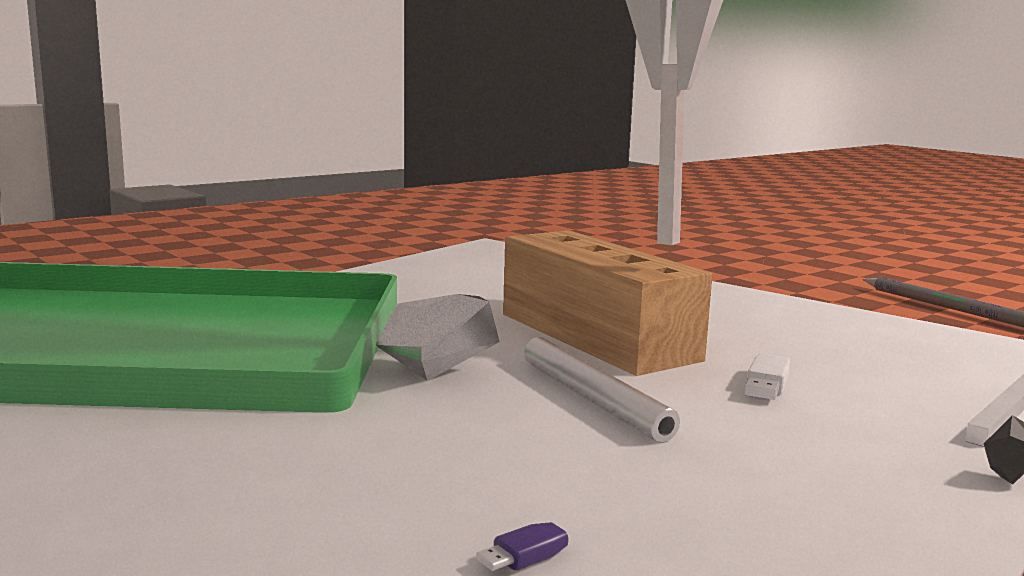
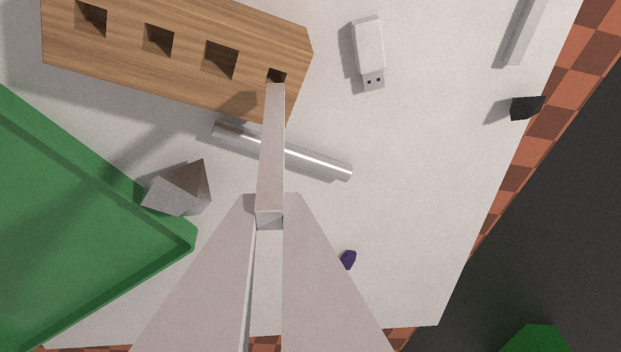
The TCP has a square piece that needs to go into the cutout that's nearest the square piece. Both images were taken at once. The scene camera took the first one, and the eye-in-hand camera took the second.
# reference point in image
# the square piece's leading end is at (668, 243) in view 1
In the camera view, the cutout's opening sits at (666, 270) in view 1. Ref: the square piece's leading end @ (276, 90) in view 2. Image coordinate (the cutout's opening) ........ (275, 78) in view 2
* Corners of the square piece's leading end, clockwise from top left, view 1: (657, 244), (664, 241), (679, 243), (672, 245)
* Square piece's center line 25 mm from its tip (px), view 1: (670, 186)
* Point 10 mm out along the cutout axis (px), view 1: (668, 248)
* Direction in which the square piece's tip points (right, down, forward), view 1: [0.01, 0.97, 0.24]
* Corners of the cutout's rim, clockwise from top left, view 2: (269, 67), (287, 73), (281, 89), (264, 84)
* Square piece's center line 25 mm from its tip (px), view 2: (274, 120)
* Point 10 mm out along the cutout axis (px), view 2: (275, 88)
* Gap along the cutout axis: 12.2 mm
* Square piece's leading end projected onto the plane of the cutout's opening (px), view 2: (275, 79)
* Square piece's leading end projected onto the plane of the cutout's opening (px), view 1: (666, 270)
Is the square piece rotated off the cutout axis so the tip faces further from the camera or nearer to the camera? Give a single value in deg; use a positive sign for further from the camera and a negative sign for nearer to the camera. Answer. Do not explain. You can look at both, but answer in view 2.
-1
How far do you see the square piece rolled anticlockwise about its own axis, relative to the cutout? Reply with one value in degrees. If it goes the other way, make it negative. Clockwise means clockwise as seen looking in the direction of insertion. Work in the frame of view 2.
21
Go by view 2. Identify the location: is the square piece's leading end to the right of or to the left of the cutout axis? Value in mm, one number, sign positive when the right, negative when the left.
0.0
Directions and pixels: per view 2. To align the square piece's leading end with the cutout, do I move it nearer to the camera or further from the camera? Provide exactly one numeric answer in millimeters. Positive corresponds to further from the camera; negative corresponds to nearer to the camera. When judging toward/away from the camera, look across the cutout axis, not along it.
-0.1
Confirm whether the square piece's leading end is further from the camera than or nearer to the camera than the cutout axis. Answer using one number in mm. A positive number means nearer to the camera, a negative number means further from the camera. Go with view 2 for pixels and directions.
-0.1
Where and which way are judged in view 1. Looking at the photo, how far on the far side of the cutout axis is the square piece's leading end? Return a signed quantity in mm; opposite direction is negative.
-0.1
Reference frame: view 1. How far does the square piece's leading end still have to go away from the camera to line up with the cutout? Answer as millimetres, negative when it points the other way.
0.1
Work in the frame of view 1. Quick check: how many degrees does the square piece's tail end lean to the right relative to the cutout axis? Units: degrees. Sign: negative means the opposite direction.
-2
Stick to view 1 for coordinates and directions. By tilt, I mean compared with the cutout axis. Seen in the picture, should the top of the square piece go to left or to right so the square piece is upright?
right
